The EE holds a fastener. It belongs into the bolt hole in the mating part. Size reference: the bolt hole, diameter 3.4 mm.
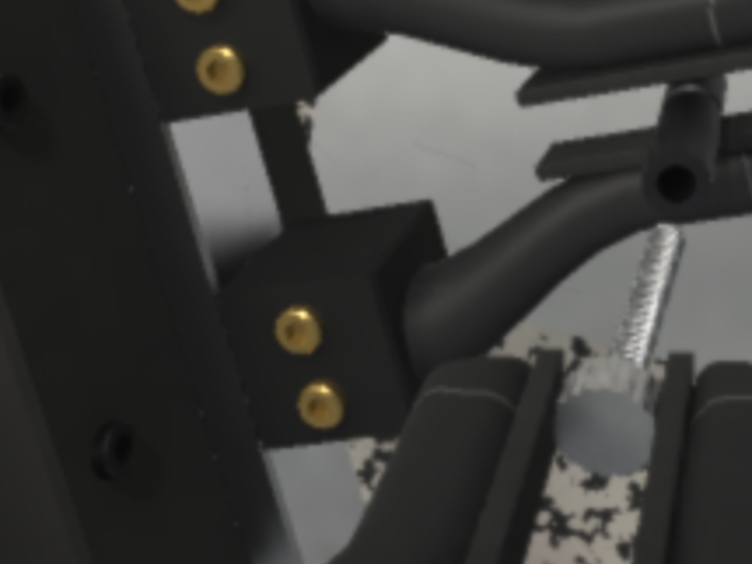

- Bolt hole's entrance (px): (676, 184)
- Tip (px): (667, 239)
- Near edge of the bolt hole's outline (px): (680, 165)
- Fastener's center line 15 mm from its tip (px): (624, 371)
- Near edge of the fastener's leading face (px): (670, 223)
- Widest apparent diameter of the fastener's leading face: 38 px
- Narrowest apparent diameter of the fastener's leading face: 32 px
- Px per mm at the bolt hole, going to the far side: 11.3
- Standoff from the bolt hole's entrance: 7.6 mm
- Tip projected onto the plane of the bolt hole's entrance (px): (676, 196)
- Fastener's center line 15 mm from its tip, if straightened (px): (646, 344)
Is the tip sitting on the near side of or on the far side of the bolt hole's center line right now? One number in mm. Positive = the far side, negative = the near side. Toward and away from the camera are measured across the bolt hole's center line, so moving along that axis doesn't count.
1.0
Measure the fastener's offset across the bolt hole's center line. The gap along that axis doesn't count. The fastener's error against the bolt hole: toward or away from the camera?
Away
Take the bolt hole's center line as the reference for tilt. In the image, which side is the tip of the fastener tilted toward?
Right
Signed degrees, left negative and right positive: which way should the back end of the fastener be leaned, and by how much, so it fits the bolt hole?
+4°
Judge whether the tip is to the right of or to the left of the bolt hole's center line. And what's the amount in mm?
0.2 mm right
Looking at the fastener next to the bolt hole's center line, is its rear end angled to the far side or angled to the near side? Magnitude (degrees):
9° to the far side
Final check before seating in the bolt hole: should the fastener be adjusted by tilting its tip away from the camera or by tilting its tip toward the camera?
It should be adjusted by tilting its tip 9° away from the camera.
